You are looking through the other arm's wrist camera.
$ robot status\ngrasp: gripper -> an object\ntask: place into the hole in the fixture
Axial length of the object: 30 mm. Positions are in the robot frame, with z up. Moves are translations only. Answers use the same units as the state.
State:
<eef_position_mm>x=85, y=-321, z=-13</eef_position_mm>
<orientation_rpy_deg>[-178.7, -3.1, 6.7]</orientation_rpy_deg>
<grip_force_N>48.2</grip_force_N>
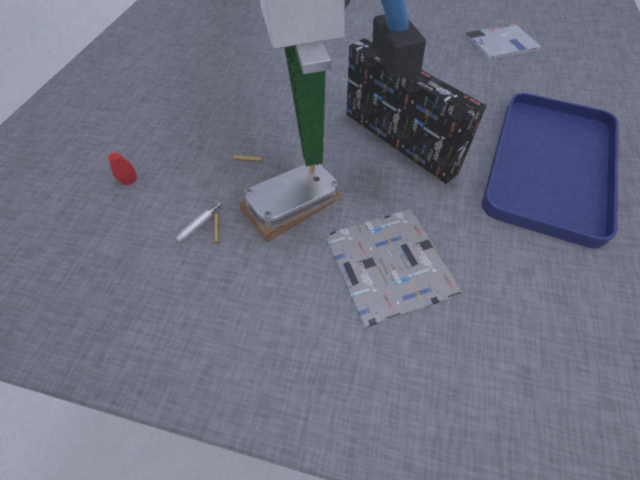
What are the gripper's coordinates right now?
x=85, y=-321, z=-13
